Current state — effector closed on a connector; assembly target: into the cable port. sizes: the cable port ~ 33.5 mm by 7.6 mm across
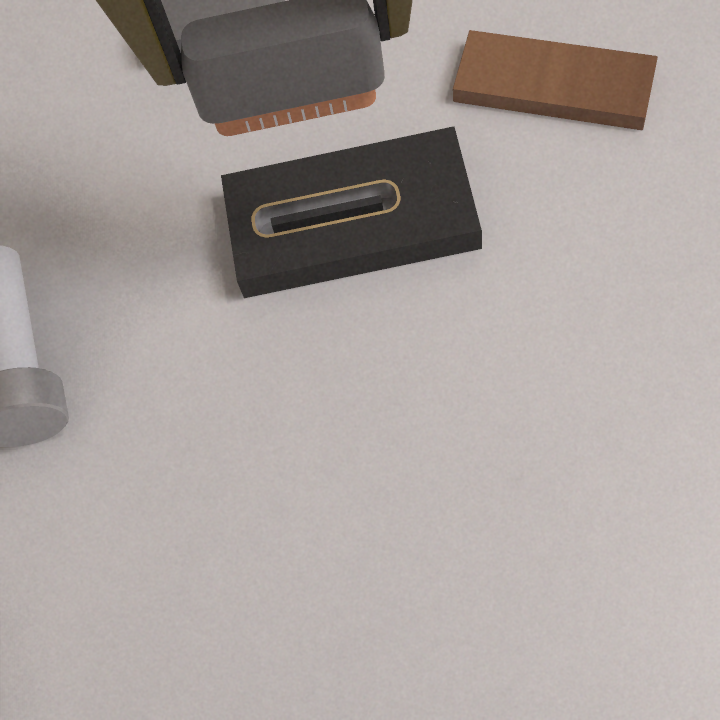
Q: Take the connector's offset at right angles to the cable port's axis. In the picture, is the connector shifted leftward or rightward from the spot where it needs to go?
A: It's shifted leftward.
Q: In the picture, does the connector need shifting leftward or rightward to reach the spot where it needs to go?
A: It needs shifting rightward.
